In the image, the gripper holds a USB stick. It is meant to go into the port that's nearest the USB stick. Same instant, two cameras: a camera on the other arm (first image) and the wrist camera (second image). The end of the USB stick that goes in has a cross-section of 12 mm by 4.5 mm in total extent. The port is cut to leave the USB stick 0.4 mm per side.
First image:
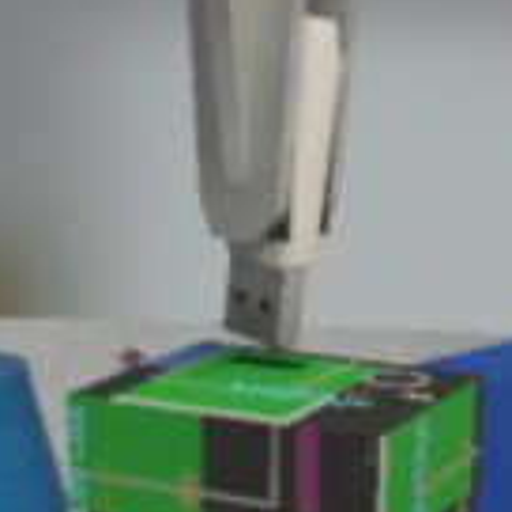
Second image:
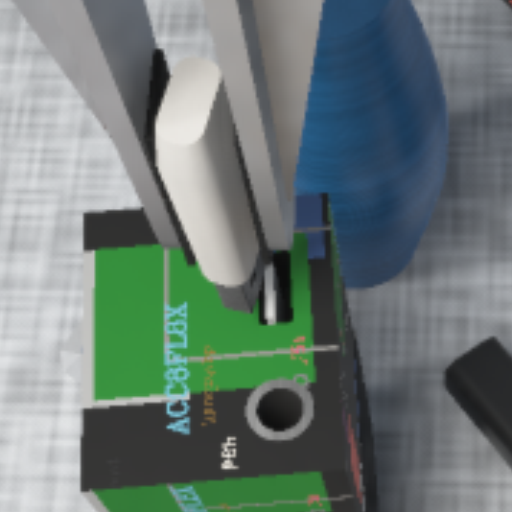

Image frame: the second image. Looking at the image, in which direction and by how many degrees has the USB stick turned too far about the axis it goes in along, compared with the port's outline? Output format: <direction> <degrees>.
clockwise 19
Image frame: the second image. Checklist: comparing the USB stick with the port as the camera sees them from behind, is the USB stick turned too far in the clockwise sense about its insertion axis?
Yes
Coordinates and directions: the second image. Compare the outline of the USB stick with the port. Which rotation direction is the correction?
Counterclockwise
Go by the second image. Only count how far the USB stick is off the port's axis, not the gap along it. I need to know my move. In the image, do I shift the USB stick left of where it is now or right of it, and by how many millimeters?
Right of it, 3.2 mm
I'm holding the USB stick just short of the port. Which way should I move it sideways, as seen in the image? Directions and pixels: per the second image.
Right.
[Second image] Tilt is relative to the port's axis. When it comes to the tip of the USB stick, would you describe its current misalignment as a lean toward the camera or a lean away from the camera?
Away
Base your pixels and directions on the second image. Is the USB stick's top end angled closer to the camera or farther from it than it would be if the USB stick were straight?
It's angled closer to the camera.
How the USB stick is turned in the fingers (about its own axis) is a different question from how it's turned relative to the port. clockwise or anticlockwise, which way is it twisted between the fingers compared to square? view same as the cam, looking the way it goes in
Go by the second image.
clockwise
